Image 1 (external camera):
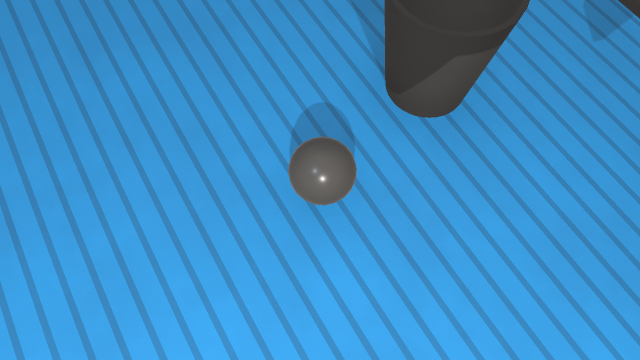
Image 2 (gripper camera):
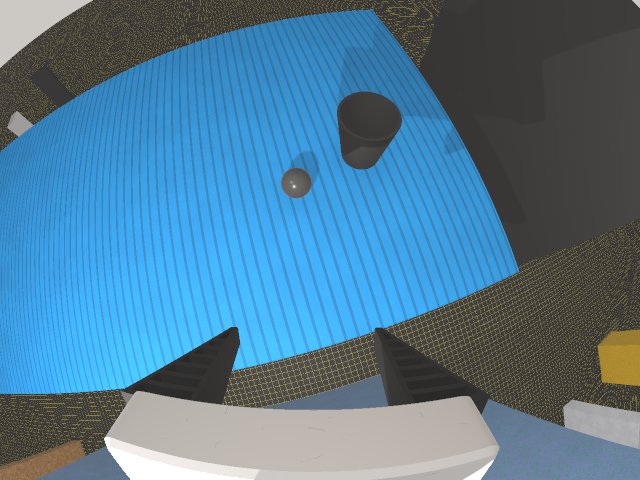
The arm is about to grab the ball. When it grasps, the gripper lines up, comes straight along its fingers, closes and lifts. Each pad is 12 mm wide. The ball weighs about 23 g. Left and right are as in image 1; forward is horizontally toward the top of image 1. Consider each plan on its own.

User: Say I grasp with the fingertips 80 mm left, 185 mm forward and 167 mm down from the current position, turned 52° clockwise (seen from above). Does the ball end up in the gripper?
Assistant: Yes

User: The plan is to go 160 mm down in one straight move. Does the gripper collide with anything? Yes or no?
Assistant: No
